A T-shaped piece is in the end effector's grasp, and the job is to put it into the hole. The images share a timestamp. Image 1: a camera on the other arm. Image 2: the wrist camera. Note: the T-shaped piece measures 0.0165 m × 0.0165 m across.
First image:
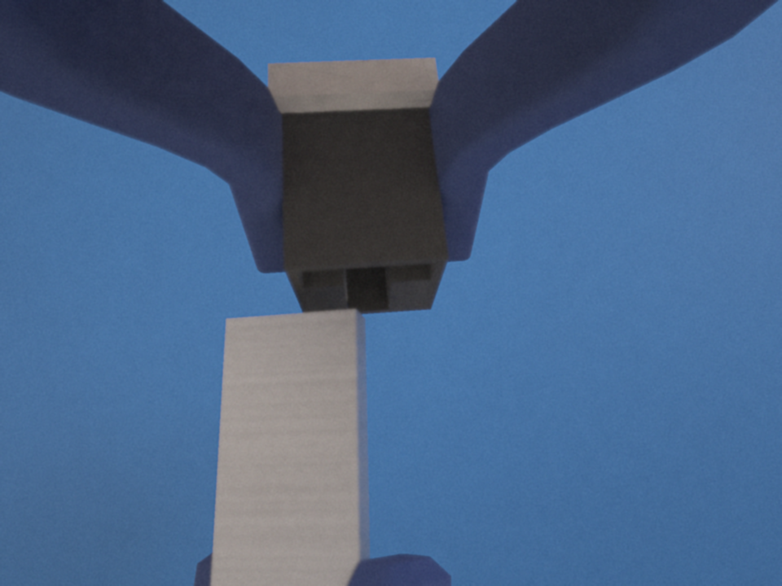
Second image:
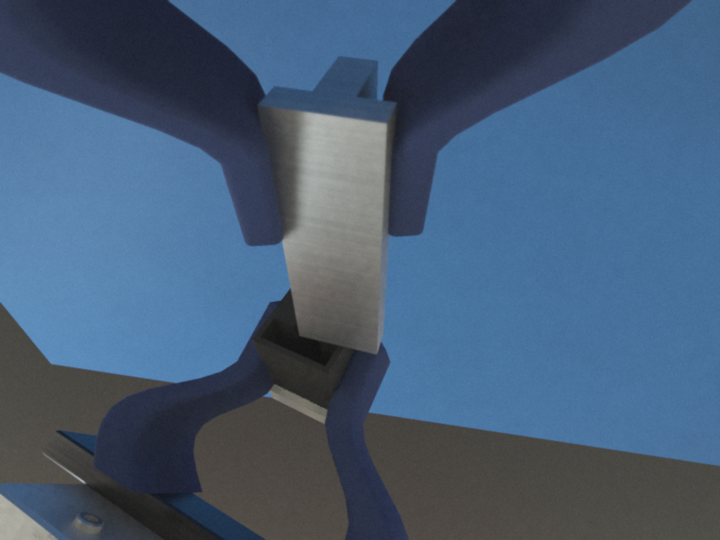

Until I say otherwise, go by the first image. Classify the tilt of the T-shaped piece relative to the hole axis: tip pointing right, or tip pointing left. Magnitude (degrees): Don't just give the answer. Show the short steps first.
Tip at (311, 327)
30 mm back along its center line: (308, 569)
If it were straight, that would be at (318, 573)
The difference has a component of 11.1 px left
At about 8.54 px/mm, that's 11.1 / 8.54 = 1.3 mm
Its rear end leans asin(1.3 / 30) = 2° that way, so its tip points right
Answer: 2° right
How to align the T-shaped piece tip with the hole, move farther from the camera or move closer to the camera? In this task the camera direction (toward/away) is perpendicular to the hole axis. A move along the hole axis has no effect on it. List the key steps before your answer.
The first image: tip at (311, 327), hole at (367, 291)
The second image: tip at (349, 313), hole at (312, 321)
Let g be the gap along the axis, d the offset away from the first image's camera, and s the offset to the right in the first image
s ≈ -7.9 mm
In the first image it looks 4.3 mm out along the axis: 0.94 g + 0.35 d + 0.02 s = 4.3
In the second image it looks 8.0 mm across the axis (right is positive): 0.74 d - 0.67 s = 8.0
Solving: g = 3.4 mm, d = 3.7 mm
Answer: Closer
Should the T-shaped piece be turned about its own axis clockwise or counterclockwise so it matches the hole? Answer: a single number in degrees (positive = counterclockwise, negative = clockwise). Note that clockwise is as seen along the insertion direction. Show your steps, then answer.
Across its tip, its midline runs from (254, 331) to (369, 323)
Matched to the hole, that would run from (250, 328) to (371, 325)
So it's rolled about 12° counterclockwise
Answer: -12
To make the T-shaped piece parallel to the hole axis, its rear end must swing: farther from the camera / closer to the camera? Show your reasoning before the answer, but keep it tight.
If it were straight, the T-shaped piece would be seen about 73° from end-on
It's seen about 78° from end-on
Its rear end leans 78 - 73 = 5° farther from the camera, so its tip points closer to the camera
Answer: Closer
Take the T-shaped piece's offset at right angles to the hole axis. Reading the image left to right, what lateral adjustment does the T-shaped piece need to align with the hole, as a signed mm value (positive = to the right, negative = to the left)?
+7.9 mm
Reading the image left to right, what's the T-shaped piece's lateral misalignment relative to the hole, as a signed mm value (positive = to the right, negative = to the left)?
-7.9 mm
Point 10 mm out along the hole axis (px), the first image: (373, 364)
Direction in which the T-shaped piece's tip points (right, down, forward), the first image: [-0.03, -0.96, 0.27]
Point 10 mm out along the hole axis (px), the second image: (304, 294)
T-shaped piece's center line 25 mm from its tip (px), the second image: (346, 226)
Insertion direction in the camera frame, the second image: [0.08, 0.63, 0.77]
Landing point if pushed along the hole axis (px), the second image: (350, 322)
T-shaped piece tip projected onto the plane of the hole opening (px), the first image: (310, 303)
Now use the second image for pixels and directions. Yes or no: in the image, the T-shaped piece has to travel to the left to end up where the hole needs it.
Yes
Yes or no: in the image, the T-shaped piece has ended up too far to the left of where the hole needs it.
No
